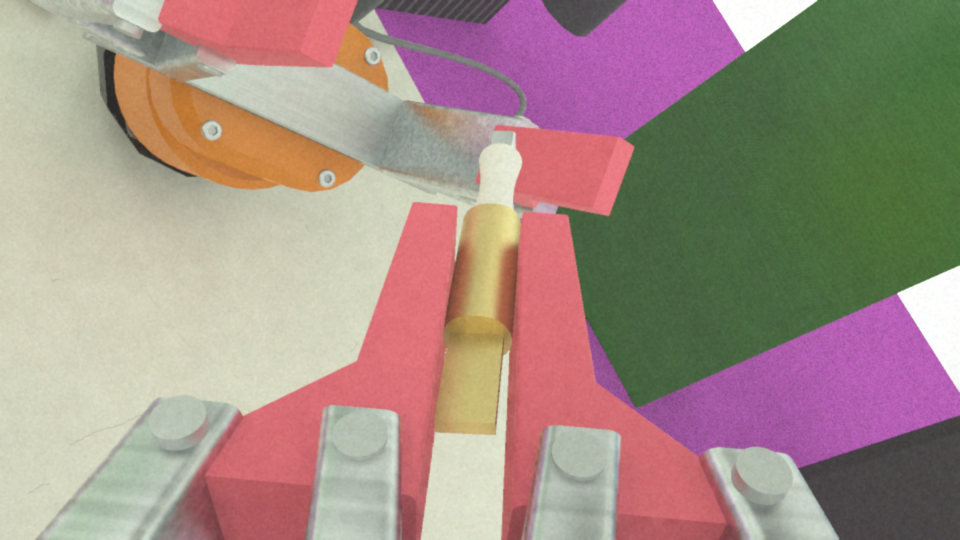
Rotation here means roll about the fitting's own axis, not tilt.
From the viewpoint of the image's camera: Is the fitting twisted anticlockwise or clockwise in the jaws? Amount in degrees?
Anticlockwise, 6°
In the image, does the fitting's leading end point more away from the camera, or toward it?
Away
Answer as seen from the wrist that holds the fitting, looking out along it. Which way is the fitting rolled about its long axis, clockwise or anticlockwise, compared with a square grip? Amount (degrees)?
Anticlockwise, 6°
